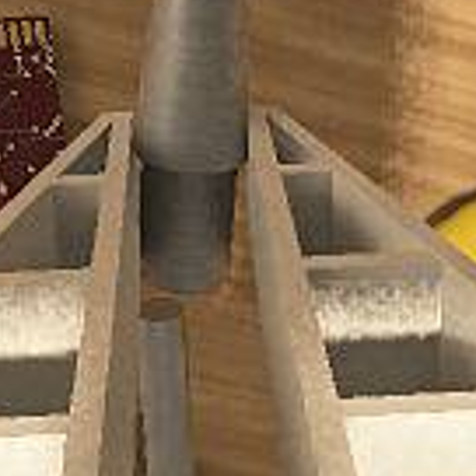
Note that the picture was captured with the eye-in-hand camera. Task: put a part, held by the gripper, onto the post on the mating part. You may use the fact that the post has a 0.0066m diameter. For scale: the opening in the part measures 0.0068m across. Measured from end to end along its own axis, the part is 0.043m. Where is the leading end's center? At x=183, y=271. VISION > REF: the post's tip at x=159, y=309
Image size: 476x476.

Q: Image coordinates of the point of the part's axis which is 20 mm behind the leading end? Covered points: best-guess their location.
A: x=191, y=128
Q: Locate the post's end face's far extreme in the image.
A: x=159, y=297
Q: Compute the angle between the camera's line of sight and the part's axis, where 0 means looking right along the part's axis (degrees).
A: 61.1°
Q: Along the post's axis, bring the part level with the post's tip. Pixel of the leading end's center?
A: x=185, y=306
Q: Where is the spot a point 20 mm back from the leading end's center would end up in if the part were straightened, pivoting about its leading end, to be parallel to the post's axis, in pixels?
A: x=174, y=126
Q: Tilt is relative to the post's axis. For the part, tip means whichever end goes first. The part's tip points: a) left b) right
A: a
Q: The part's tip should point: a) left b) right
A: b
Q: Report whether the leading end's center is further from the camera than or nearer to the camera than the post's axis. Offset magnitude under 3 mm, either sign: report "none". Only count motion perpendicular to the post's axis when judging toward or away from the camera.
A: none
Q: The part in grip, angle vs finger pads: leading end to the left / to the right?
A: Left
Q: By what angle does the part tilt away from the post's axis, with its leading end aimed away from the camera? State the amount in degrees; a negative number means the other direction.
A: +2.2
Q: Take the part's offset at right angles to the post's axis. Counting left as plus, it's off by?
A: -3 mm
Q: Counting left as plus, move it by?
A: 3 mm
